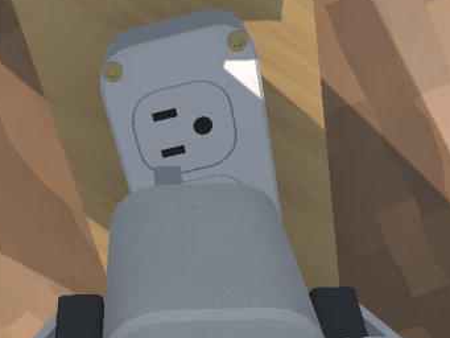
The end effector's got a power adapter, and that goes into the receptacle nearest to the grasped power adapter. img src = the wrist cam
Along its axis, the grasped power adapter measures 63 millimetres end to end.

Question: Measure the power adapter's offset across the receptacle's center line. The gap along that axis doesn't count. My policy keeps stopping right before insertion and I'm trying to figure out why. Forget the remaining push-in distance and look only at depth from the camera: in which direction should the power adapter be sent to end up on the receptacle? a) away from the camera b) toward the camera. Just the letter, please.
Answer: a

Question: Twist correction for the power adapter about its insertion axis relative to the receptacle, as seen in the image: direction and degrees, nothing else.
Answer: counterclockwise 12°

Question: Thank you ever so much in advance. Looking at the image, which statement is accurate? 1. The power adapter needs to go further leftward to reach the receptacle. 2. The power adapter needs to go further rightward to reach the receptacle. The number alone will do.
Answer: 2

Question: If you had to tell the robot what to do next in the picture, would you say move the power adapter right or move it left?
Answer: I'd say move it right.
